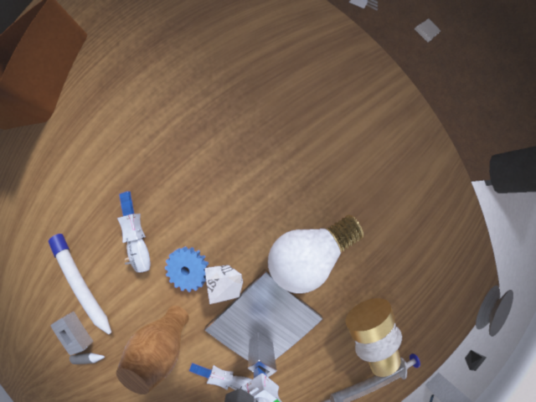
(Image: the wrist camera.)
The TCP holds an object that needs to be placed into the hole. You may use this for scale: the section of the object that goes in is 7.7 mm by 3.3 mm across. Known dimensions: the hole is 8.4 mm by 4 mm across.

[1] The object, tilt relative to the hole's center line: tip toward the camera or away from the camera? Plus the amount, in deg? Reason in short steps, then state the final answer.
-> If it were straight, the object would be seen about 45° from end-on
It's seen about 29° from end-on
Its back end leans 45 - 29 = 16° toward the camera, so its tip points away from the camera
=> away, 16°

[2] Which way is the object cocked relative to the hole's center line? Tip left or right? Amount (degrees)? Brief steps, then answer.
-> Tip at (260, 372)
20 mm back along its center line: (262, 390)
If it were straight, that would be at (261, 397)
The difference has a component of 1.5 px right
At about 2.1 px/mm, that's 1.5 / 2.1 = 0.7 mm
Its back end leans asin(0.7 / 20) = 2° that way, so its tip points left
=> left, 2°
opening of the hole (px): (262, 370)
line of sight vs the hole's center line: 44°
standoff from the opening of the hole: 1.1 mm
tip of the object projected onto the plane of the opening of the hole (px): (260, 371)
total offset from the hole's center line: 1.5 mm
